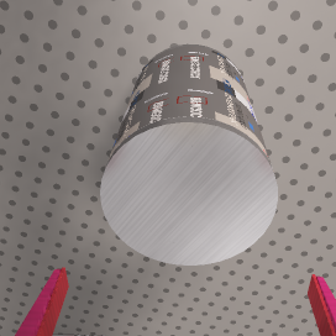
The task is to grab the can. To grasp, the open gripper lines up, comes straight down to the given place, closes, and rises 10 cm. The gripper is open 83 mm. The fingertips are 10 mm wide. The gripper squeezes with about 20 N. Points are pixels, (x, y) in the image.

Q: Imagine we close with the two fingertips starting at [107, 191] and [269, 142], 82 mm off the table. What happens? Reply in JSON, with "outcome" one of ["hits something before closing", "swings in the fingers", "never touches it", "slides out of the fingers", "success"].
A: {"outcome": "success"}
